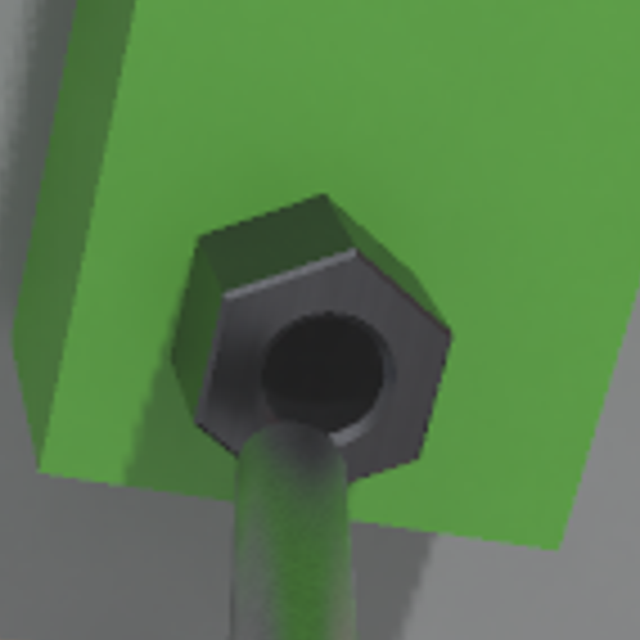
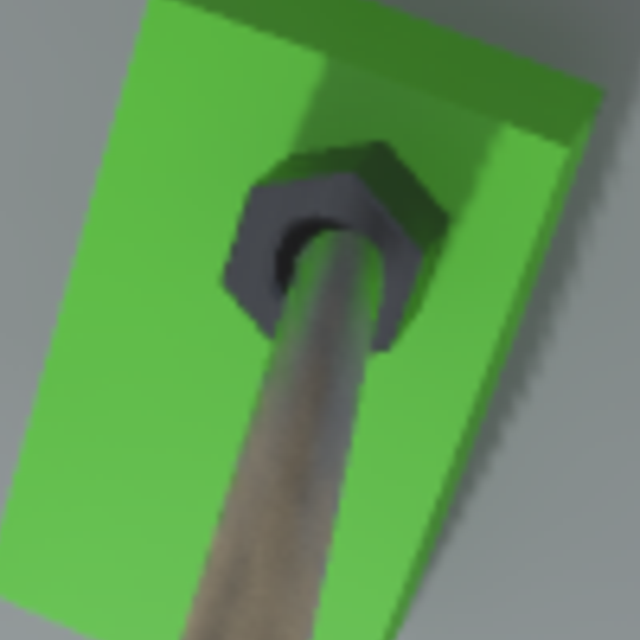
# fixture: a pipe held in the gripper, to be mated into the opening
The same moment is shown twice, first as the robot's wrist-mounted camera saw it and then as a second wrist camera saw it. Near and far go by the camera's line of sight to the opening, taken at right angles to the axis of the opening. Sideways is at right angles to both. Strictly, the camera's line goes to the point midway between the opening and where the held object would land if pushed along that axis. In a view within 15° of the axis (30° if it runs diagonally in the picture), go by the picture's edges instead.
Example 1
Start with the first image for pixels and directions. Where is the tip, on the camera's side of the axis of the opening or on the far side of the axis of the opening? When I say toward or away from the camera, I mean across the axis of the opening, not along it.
Far side
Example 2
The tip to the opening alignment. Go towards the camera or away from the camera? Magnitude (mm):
1.2 mm towards
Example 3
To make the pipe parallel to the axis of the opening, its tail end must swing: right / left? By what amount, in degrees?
7 degrees right
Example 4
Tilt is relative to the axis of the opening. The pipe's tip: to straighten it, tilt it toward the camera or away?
Toward, by 7°.
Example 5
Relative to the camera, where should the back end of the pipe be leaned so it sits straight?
Away from the camera
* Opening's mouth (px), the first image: (324, 380)
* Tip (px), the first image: (290, 474)
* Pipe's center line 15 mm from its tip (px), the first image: (291, 560)
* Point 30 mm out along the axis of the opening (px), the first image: (419, 569)
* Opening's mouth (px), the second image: (319, 270)
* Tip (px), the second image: (340, 271)
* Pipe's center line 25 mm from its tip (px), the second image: (308, 397)
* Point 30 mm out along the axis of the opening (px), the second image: (213, 385)
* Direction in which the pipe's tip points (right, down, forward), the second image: [0.16, -0.40, 0.90]
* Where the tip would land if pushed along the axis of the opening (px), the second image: (364, 244)
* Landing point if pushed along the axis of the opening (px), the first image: (269, 425)
